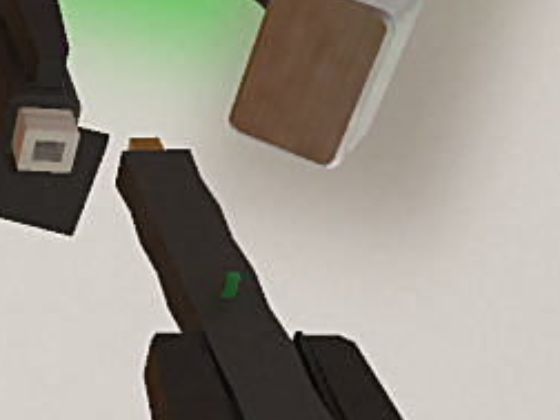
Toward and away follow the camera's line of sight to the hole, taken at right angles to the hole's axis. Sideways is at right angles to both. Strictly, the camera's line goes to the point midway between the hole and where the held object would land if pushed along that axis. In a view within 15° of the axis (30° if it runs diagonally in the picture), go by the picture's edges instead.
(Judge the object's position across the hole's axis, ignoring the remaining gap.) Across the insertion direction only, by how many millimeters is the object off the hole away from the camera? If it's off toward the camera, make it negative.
-3 mm
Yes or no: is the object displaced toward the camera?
Yes
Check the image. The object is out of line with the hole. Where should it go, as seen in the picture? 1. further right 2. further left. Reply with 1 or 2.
2
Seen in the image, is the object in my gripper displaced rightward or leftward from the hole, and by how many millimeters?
Rightward, 11 mm
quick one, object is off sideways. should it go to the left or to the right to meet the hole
to the left
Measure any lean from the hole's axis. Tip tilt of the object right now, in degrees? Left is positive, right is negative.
+2°
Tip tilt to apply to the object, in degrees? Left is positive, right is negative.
-2°
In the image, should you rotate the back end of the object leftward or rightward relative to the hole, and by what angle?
Leftward, 2°
